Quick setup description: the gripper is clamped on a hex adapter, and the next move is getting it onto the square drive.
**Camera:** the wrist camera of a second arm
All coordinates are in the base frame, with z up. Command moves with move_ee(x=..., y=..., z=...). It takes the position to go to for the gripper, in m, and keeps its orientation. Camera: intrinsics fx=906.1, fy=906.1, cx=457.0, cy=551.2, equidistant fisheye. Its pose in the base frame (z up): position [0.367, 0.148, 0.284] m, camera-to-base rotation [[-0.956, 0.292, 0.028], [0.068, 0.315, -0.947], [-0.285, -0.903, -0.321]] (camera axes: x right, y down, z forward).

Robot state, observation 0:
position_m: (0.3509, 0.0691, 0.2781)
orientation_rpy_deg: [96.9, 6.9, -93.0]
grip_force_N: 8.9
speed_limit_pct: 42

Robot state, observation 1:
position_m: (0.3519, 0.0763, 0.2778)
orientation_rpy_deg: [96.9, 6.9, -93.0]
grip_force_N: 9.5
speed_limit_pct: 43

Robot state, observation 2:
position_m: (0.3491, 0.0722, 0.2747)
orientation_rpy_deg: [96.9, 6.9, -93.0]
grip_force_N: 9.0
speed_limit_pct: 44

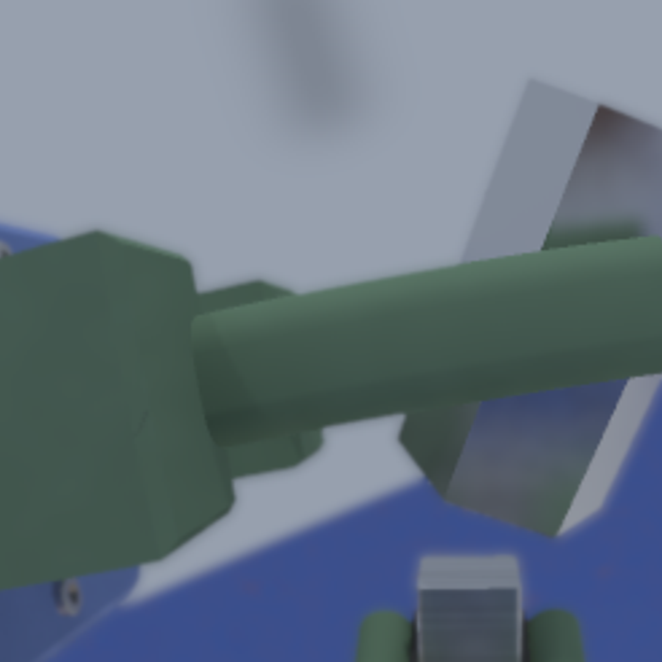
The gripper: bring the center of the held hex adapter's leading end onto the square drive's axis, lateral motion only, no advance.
move_ee(x=0.3519, y=0.0723, z=0.2755)

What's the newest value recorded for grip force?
9.0 N

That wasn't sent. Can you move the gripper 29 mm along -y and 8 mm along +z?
move_ee(x=0.3491, y=0.0432, z=0.2827)
